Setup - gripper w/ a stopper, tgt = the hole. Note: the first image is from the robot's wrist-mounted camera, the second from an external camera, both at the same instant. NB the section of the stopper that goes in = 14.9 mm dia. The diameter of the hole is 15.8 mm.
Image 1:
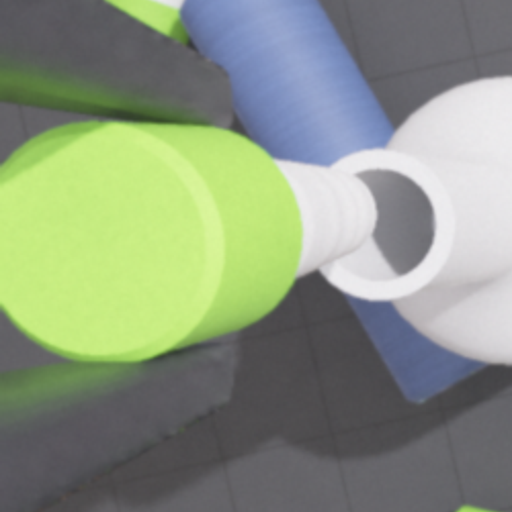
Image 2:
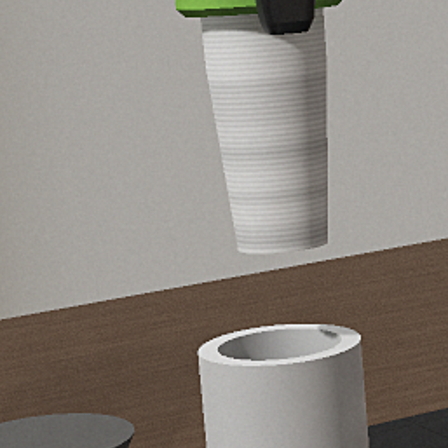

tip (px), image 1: [331, 213]
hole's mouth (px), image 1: [379, 224]
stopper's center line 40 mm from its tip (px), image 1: [140, 238]
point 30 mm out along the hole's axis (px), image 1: [276, 227]
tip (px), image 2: [283, 246]
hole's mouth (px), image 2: [279, 344]
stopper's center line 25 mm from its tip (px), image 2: [265, 47]
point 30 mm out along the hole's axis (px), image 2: [260, 111]
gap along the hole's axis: 12.9 mm
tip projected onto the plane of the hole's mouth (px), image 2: [291, 345]
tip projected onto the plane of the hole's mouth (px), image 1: [371, 213]

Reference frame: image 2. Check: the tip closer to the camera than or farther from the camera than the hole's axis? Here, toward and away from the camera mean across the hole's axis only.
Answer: closer

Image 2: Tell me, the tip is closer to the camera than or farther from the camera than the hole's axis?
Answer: closer

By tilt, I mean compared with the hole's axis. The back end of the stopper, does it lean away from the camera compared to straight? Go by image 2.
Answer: Yes

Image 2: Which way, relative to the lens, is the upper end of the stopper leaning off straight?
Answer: Away from the lens
